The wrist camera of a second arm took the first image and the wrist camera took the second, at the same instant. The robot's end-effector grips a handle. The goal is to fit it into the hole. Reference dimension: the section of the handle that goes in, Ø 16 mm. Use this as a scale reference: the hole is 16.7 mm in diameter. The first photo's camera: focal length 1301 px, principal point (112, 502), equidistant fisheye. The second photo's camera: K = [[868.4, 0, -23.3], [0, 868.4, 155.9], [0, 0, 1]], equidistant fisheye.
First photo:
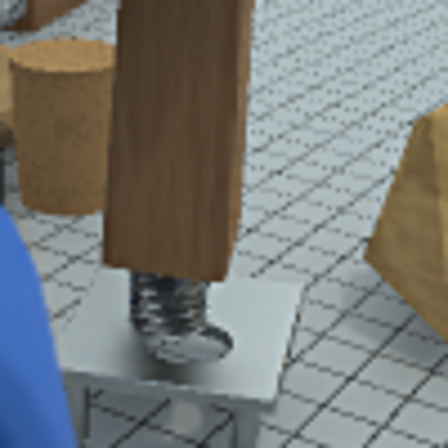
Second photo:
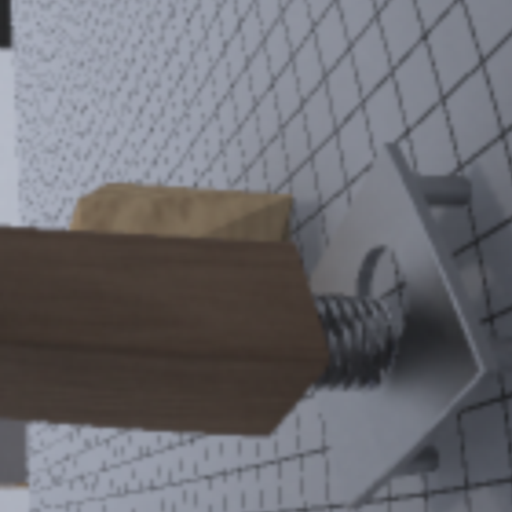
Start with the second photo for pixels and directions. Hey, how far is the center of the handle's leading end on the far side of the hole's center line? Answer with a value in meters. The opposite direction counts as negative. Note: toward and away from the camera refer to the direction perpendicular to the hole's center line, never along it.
+0.002

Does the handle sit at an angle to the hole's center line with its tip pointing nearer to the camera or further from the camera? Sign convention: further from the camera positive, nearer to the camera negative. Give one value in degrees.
+3

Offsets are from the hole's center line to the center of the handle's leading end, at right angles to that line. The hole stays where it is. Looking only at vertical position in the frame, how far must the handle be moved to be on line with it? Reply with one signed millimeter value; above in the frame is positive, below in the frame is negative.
+8 mm

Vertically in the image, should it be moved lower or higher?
Higher
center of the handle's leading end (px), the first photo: (167, 320)
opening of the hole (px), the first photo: (189, 341)
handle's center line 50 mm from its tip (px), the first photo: (183, 82)
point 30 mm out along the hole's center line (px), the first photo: (196, 195)
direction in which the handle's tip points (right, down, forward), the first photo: [-0.03, 0.74, 0.67]
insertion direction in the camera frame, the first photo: [-0.01, 0.80, 0.59]
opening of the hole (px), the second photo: (380, 297)
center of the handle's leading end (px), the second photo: (372, 344)
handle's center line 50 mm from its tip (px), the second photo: (78, 329)
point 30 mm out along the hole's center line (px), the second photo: (211, 303)
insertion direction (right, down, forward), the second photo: [1.00, 0.02, 0.08]
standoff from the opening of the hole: 0.001 m
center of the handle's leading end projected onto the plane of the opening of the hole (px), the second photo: (377, 344)
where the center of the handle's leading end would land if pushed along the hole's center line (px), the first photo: (167, 324)

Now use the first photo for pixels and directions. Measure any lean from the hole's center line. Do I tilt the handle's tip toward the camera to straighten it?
Yes.

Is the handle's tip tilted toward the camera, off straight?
No.
